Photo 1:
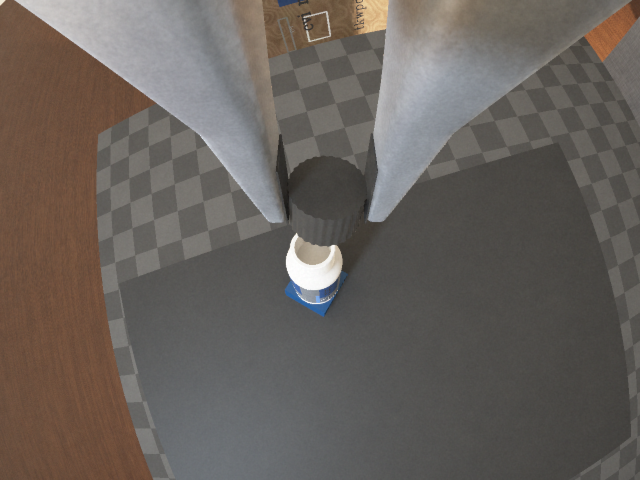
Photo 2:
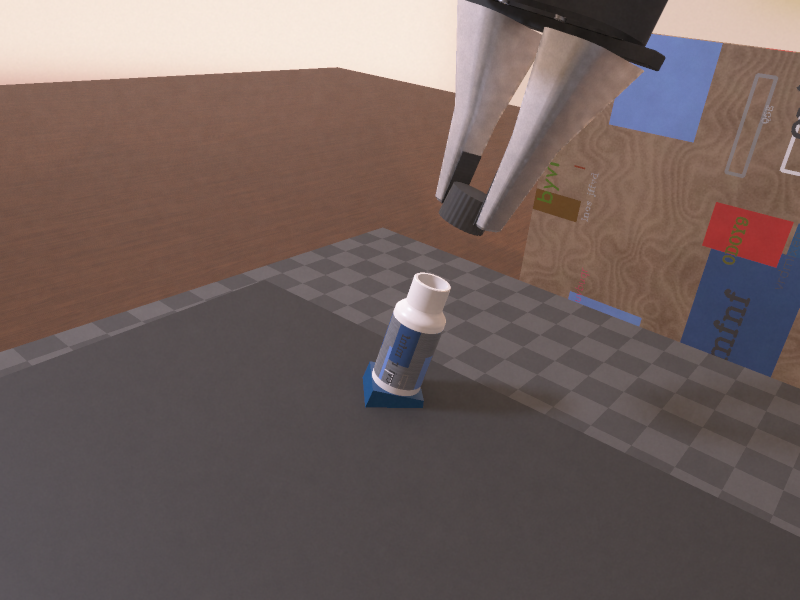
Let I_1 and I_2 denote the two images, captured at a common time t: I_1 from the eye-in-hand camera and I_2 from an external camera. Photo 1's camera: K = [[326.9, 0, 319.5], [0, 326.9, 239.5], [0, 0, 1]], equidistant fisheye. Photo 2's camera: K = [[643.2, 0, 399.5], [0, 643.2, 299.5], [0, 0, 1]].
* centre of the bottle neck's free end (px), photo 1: (312, 247)
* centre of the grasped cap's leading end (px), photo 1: (324, 214)
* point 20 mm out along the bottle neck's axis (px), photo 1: (311, 229)
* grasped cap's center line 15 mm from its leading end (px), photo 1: (327, 188)
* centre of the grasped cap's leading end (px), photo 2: (460, 223)
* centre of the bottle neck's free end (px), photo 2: (432, 281)
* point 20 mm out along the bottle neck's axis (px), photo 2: (445, 247)
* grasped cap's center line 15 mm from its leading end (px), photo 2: (475, 196)
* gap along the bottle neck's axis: 35.8 mm
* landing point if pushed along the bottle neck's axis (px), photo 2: (436, 286)
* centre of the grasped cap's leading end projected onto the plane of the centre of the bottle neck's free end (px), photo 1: (324, 250)
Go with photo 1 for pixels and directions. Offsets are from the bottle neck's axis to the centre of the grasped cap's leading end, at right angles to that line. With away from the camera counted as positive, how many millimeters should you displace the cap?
1.6 mm
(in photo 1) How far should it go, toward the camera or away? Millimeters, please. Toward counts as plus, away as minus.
-1.6 mm
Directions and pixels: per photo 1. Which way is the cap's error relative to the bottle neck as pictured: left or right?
Right
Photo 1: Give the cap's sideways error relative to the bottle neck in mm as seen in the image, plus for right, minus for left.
+5.1 mm
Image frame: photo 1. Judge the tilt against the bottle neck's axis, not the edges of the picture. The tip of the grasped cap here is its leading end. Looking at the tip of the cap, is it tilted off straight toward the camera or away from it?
Toward
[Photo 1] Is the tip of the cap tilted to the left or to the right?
The tip is tilted to the left.
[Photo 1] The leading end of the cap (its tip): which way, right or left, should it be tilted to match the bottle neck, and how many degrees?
Right, 4°
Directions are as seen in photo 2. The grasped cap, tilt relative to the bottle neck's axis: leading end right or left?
left
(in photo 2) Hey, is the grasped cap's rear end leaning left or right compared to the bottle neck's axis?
right
